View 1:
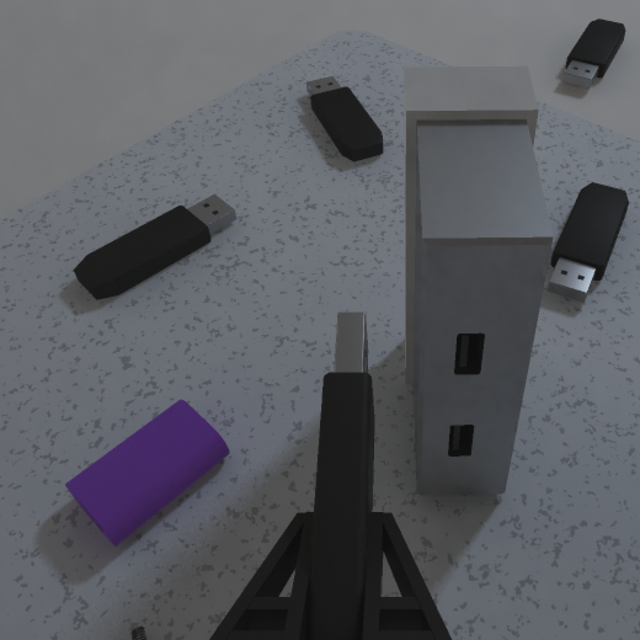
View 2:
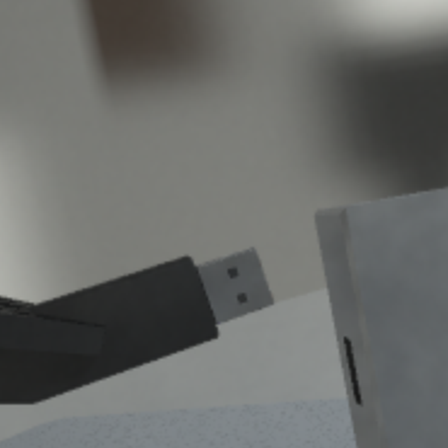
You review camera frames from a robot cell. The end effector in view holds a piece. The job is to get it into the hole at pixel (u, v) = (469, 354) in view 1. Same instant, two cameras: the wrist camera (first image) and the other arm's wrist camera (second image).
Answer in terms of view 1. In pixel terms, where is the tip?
[353, 331]
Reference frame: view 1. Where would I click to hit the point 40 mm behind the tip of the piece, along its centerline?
[341, 585]
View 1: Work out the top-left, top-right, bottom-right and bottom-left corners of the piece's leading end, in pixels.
[337, 311], [365, 311], [368, 349], [342, 349]
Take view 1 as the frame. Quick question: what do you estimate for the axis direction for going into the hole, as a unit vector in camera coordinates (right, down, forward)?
[-0.01, -0.71, 0.71]
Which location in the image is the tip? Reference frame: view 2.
[263, 275]
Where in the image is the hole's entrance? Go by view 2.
[352, 371]
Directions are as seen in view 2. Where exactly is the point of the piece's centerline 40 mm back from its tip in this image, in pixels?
[56, 346]
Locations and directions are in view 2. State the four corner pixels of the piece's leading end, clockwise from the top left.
[252, 246], [255, 247], [275, 304], [272, 302]
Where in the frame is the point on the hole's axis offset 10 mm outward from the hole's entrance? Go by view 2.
[299, 384]
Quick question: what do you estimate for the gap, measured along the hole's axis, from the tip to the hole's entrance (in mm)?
9 mm
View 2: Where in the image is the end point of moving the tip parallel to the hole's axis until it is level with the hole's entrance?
[310, 266]
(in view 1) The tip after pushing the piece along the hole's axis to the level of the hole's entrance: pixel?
[355, 289]
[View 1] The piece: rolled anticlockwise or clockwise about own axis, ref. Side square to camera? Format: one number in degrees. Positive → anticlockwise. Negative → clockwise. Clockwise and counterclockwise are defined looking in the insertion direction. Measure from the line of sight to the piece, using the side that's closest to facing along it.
4
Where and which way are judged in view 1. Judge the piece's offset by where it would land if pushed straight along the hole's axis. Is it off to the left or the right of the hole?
left
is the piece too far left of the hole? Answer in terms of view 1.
yes
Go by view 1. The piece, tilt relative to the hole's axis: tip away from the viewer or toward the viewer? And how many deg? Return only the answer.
toward, 8°
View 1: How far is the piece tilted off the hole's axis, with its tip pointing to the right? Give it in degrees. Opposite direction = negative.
1
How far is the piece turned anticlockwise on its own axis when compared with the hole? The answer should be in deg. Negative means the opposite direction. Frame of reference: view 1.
0
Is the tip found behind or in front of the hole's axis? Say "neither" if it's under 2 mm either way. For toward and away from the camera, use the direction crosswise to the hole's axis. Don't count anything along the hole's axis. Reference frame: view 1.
in front
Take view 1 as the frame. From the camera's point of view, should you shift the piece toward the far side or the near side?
The far side
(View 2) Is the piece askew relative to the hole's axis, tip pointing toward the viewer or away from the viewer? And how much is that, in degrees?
toward, 2°
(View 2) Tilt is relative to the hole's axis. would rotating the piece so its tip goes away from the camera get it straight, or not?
yes
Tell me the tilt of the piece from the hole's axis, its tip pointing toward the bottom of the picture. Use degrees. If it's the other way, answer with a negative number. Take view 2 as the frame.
-8
